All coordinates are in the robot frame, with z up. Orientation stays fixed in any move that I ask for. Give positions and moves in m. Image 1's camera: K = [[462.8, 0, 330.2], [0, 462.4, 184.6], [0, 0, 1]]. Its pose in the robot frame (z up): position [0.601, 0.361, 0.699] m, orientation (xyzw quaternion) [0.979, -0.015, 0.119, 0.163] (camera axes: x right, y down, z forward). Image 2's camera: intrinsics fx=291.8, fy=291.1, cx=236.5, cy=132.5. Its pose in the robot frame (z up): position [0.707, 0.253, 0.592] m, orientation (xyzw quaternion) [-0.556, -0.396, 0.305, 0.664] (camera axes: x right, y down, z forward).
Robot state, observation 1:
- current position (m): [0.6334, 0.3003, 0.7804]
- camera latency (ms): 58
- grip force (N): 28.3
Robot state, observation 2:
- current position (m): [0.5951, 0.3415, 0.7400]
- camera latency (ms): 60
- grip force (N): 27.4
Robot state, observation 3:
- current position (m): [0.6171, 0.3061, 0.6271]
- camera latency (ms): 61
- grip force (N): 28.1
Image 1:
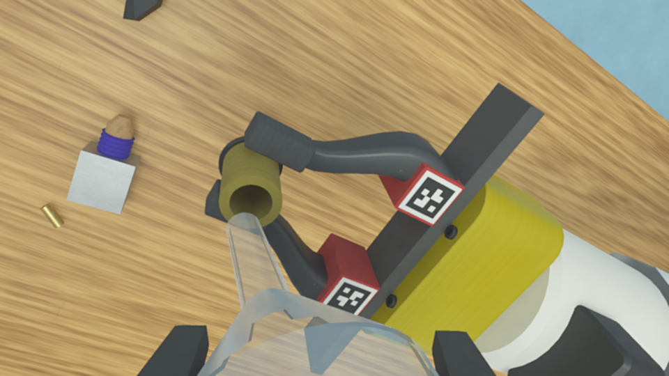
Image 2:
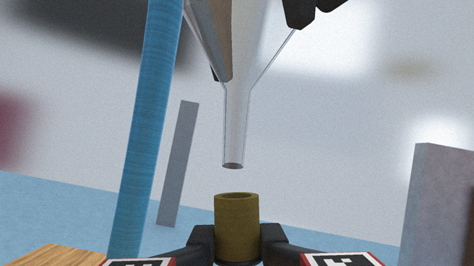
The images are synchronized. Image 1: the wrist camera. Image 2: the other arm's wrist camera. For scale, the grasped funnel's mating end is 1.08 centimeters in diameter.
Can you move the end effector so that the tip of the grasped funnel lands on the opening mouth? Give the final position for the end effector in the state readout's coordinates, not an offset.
[0.6202, 0.3083, 0.6162]
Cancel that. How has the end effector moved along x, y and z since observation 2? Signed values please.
[0.0220, -0.0354, -0.1129]
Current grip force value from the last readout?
28.1 N
